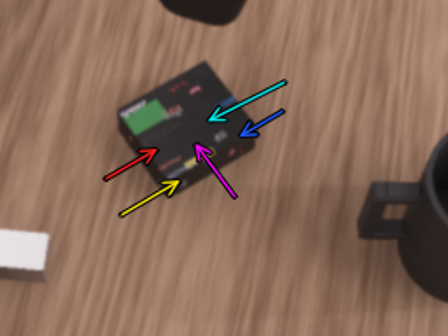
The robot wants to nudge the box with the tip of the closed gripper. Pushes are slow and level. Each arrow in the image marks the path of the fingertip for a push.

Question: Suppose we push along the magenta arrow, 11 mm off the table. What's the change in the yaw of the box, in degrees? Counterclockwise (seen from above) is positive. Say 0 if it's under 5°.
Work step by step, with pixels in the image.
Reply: The push goes from [234, 196] to [196, 145].
In the image, it goes mostly up.
The center of mass is at [186, 129].
The push's line passes through the center of mass.
Pushing up, through the center of mass, slides it with almost no turn.
Answer: 0
